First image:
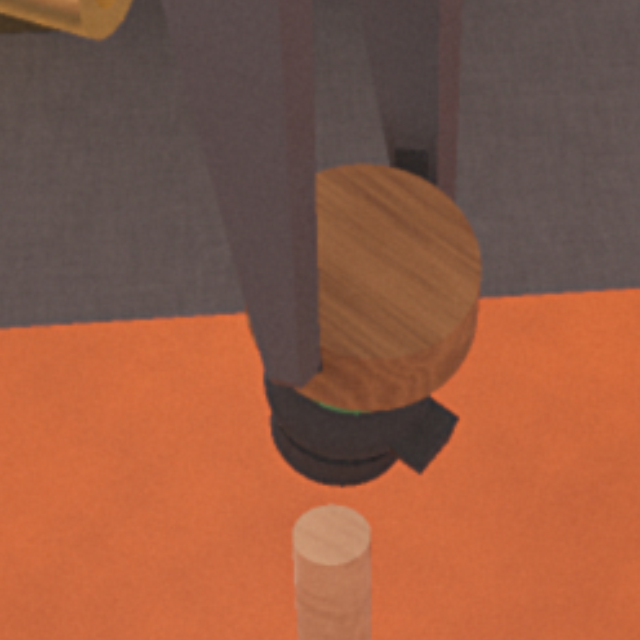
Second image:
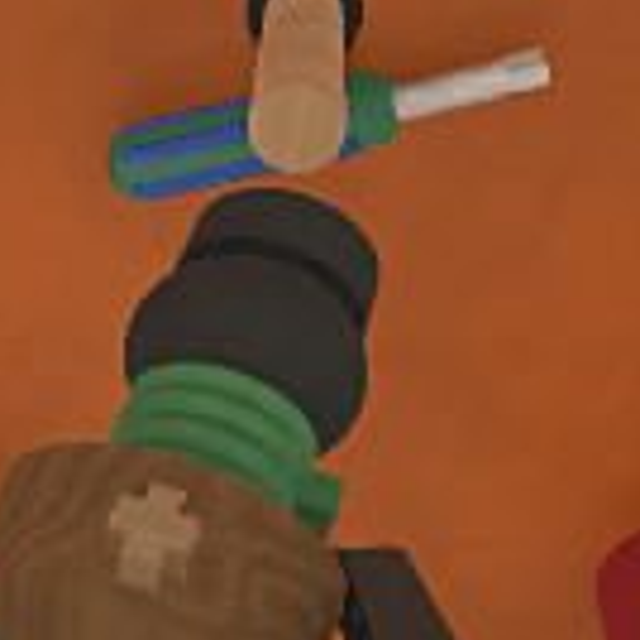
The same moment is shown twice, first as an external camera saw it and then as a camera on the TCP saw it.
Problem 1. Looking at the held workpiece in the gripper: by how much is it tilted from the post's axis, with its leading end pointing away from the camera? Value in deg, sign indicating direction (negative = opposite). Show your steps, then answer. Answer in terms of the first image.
If it were straight, the held workpiece would be seen about 43° from end-on
It's seen about 26° from end-on
Its tail end leans 43 - 26 = 17° nearer to the camera, so its leading end points further from the camera
Final answer: +17
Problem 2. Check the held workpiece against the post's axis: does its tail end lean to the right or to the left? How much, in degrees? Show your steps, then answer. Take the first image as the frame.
Leading end at x=339, y=424
50 mm back along its center line: x=367, y=277
If it were straight, that would be at x=333, y=199
The difference has a component of 31.5 px to the right
At about 6.73 px/mm, that's 31.5 / 6.73 = 4.7 mm
Its tail end leans asin(4.7 / 50) = 5° that way, so its leading end points to the left
Final answer: right, 5°
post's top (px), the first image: x=331, y=534
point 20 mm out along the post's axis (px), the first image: x=329, y=459
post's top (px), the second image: x=296, y=129
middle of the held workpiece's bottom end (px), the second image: x=285, y=259
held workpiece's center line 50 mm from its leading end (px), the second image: x=137, y=631
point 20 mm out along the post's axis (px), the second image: x=291, y=200
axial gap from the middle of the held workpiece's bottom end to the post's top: 30.1 mm
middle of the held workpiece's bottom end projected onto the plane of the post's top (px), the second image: x=294, y=143
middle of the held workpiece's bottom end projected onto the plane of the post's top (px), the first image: x=342, y=540
